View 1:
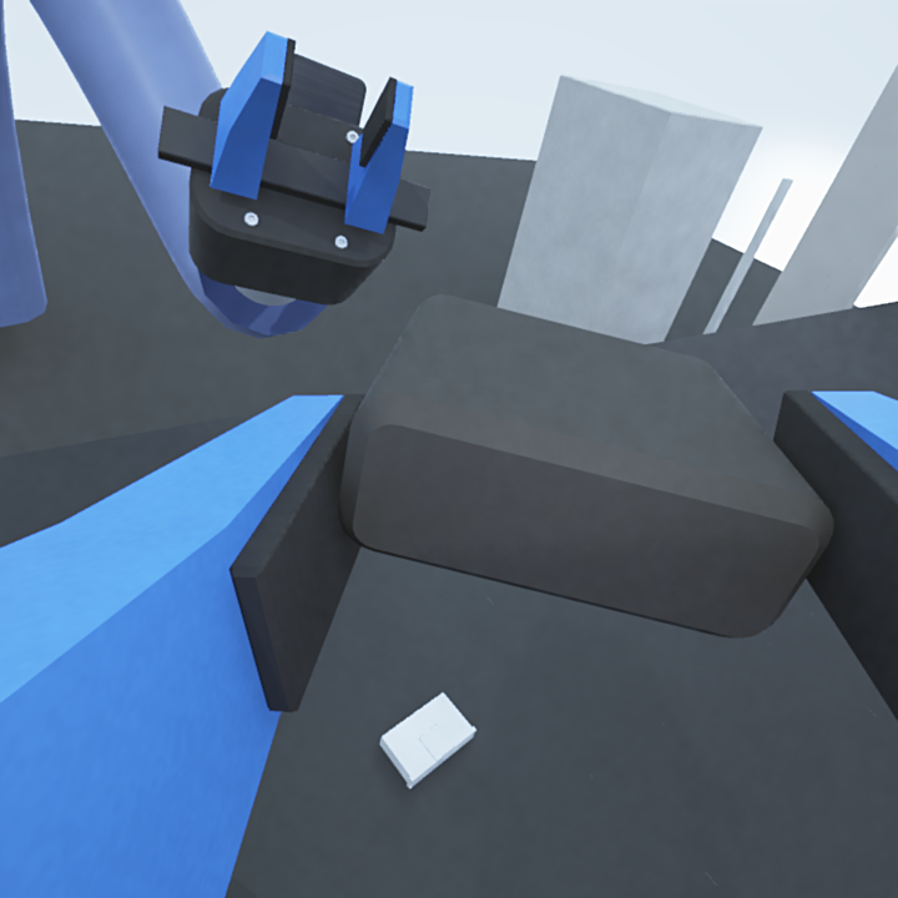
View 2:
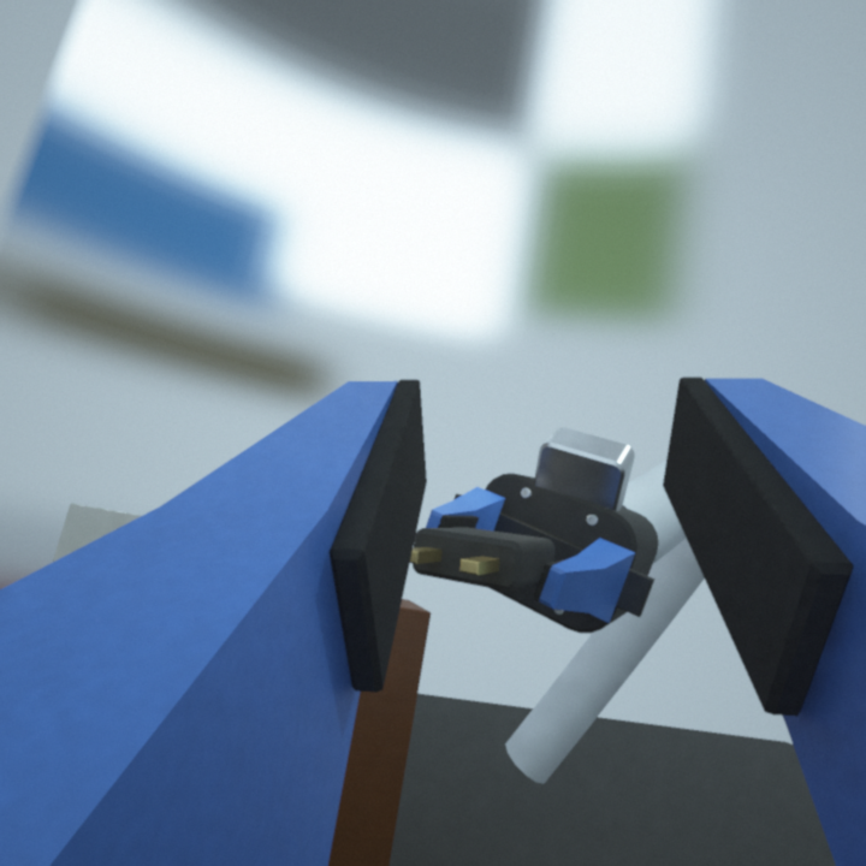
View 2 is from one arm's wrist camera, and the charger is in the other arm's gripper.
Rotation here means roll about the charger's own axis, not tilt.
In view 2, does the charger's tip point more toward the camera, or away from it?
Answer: toward
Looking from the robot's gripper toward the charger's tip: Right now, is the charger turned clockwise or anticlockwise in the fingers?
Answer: clockwise
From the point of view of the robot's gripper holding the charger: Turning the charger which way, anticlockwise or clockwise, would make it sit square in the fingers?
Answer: anticlockwise
